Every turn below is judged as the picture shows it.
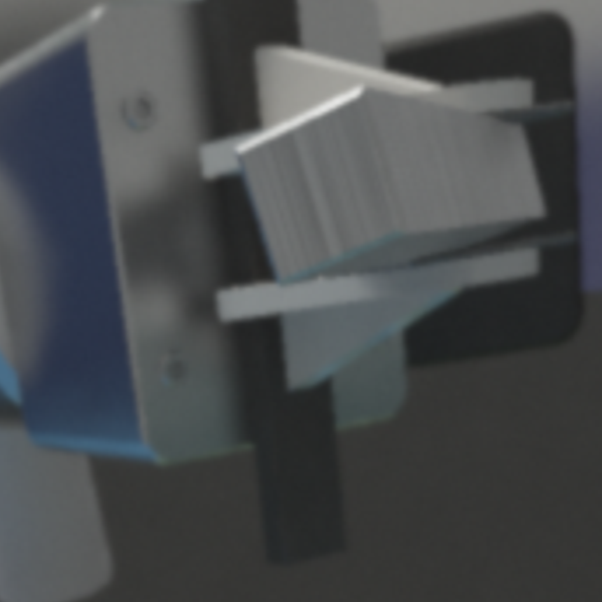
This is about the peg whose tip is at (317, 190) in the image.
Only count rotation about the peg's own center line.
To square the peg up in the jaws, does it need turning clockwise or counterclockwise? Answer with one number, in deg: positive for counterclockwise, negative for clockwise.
-13
